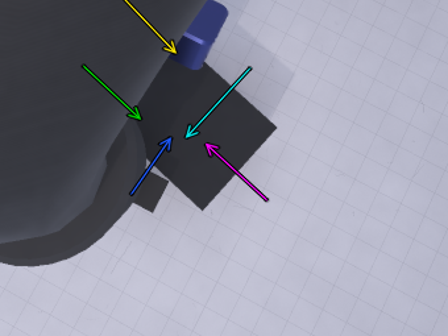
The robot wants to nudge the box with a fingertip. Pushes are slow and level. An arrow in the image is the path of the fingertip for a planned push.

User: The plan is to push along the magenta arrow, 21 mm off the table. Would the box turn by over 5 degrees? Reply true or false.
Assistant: false
